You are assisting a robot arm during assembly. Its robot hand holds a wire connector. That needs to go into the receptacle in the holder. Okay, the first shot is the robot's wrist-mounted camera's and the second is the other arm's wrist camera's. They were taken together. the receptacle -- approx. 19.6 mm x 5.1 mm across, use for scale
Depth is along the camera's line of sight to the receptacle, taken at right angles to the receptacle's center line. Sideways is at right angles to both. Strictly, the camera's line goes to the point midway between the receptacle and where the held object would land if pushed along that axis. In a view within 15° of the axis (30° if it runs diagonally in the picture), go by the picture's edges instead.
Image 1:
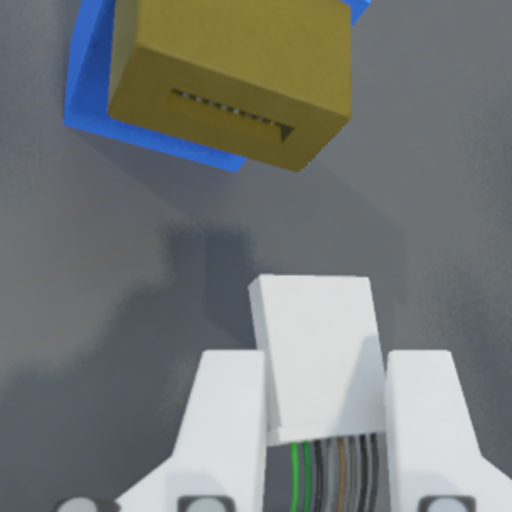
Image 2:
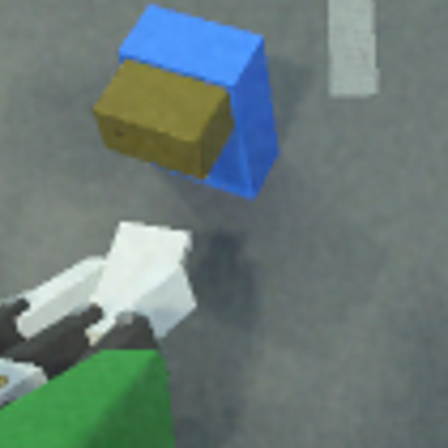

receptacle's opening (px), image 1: (230, 118)
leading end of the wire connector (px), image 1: (309, 280)
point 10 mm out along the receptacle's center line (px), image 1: (228, 177)
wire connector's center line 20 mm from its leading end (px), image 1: (329, 406)
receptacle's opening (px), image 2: (148, 146)
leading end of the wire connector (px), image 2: (156, 230)
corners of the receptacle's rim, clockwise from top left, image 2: (116, 130), (177, 150), (180, 161), (120, 141)
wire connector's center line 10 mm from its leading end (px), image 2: (145, 263)
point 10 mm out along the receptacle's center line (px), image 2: (131, 174)
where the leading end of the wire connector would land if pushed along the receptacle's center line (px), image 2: (194, 163)
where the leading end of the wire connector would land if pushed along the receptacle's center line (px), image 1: (310, 148)

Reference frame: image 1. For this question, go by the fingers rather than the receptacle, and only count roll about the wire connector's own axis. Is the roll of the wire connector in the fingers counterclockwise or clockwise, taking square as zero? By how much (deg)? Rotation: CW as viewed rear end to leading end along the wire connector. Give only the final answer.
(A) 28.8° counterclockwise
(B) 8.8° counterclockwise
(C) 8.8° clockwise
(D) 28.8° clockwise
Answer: D

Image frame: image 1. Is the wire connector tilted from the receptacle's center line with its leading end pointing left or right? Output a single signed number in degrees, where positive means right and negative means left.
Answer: -9.3

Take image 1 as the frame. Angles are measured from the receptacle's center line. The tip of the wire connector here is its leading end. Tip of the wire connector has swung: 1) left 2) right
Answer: 1

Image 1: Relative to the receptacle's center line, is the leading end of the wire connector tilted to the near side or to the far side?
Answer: near side

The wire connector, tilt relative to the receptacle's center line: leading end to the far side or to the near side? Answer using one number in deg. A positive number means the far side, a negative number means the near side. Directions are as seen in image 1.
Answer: -4.4

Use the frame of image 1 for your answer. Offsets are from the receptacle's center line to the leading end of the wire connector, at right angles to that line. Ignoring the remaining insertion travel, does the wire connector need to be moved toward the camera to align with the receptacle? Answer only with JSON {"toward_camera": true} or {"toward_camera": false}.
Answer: {"toward_camera": true}
